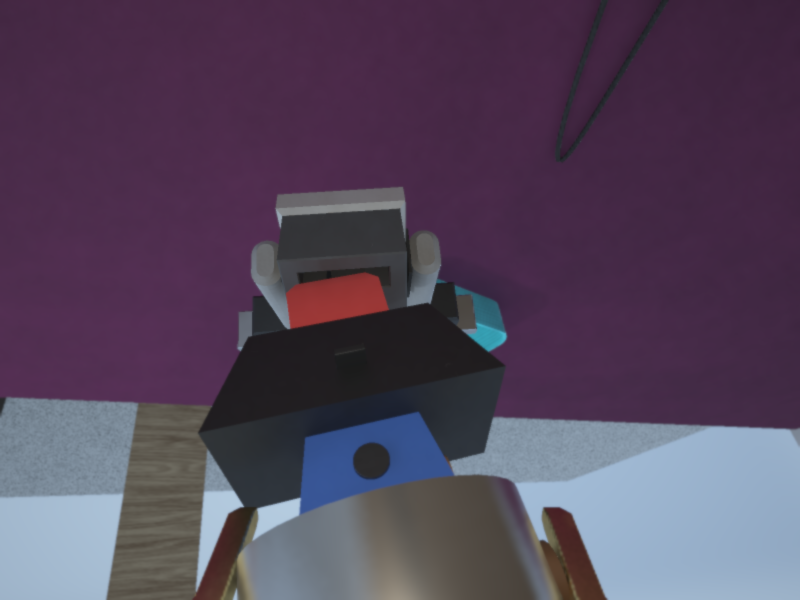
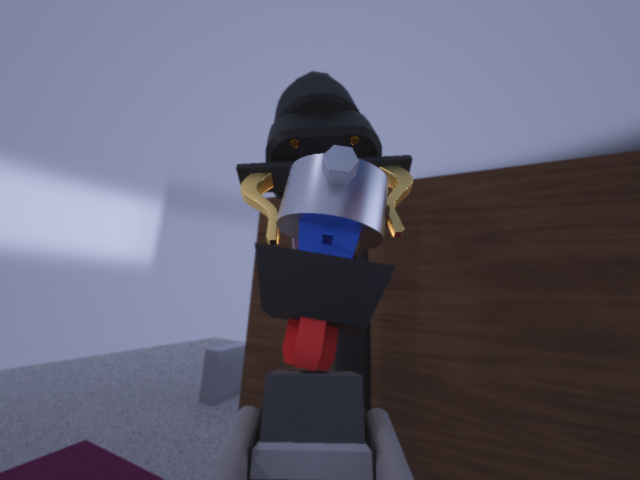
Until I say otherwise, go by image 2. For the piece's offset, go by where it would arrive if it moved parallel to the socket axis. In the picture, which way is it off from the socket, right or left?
left
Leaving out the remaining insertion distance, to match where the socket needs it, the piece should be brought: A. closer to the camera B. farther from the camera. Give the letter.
A
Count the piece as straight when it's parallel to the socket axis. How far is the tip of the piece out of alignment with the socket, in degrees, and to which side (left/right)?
9 degrees, left
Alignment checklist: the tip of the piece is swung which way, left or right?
left
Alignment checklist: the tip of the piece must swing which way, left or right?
right
